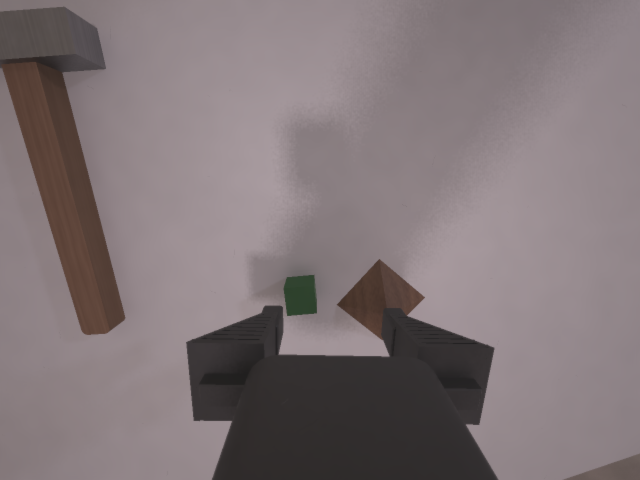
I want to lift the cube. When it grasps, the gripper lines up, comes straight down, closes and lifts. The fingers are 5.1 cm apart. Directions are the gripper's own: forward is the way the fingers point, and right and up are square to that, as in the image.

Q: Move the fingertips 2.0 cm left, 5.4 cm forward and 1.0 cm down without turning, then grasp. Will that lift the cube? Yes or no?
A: Yes
